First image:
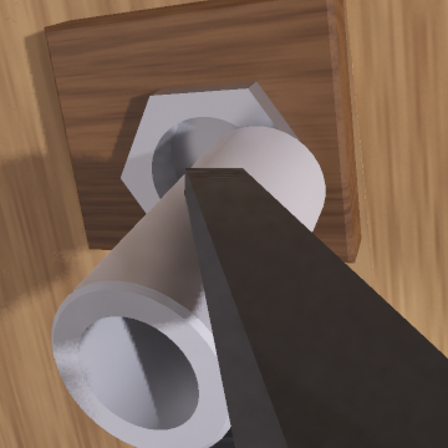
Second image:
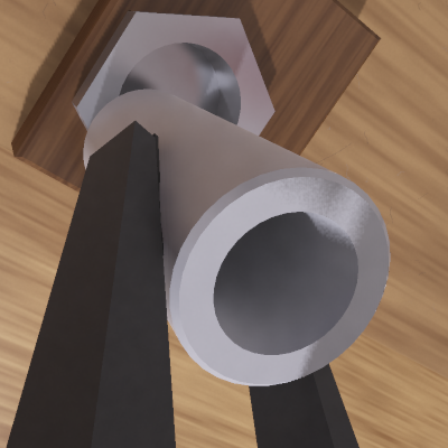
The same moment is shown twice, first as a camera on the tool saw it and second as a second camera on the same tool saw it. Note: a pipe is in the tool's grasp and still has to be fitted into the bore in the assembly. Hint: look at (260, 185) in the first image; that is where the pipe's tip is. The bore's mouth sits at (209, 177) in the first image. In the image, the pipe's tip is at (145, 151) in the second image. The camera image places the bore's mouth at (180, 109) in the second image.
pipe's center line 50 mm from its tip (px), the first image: (203, 272)
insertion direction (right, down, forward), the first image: [0.43, -0.31, 0.85]
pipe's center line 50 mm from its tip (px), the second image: (204, 207)
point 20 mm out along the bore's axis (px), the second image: (205, 124)
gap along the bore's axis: 0.7 mm
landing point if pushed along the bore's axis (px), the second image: (144, 150)
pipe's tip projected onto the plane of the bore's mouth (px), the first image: (261, 184)

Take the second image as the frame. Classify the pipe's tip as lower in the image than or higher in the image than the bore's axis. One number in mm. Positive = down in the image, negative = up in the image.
11.8

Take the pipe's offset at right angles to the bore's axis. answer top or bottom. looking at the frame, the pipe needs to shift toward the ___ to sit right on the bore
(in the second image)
top

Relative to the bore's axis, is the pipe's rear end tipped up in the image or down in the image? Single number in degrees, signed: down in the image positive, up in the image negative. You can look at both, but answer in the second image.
-1

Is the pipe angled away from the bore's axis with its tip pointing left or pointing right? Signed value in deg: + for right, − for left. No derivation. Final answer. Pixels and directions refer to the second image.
1

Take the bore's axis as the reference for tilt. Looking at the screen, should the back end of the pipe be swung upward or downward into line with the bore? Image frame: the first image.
upward
